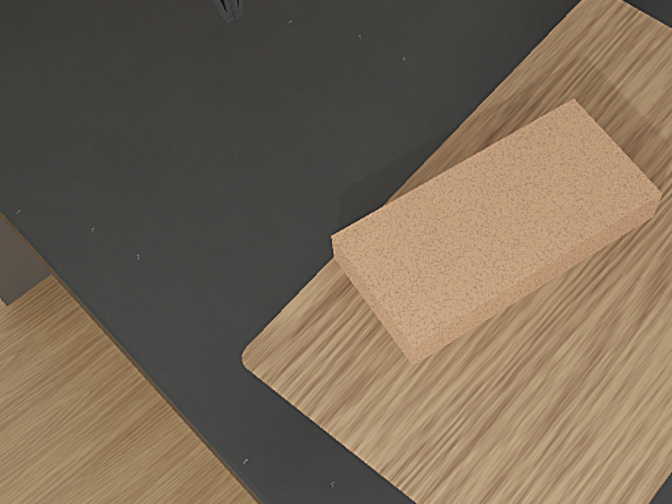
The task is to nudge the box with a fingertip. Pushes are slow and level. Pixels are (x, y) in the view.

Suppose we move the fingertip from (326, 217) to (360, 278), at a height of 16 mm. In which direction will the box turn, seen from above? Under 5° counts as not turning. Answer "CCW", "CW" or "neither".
CCW
